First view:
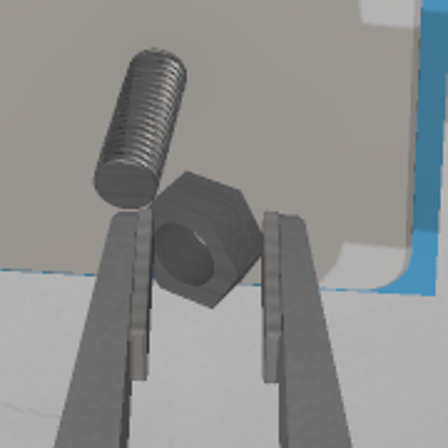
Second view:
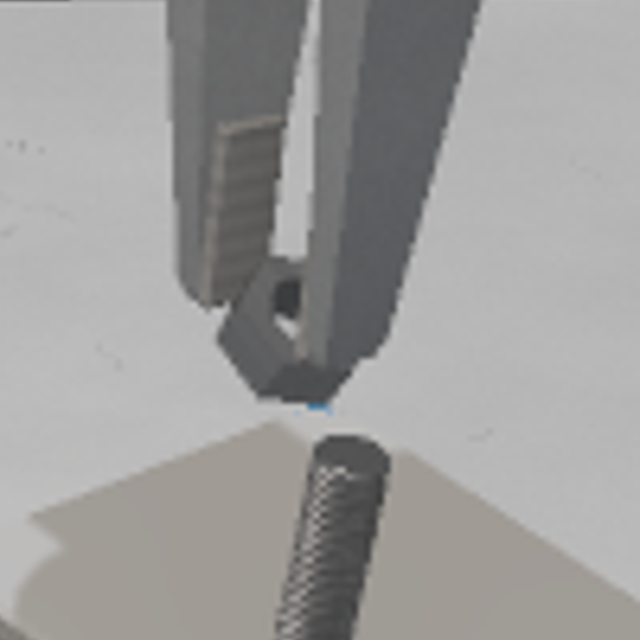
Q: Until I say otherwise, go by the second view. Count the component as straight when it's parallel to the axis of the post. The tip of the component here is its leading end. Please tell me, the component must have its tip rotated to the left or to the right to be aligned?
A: To the right.
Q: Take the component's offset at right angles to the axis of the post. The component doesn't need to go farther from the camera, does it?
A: No, it doesn't.
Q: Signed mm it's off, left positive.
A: 6.7 mm
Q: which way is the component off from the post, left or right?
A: left
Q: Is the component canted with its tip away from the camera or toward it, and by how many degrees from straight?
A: Tip away from the camera, 19°
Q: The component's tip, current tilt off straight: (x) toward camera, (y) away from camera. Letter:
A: y
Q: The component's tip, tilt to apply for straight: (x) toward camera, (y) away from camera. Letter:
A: x
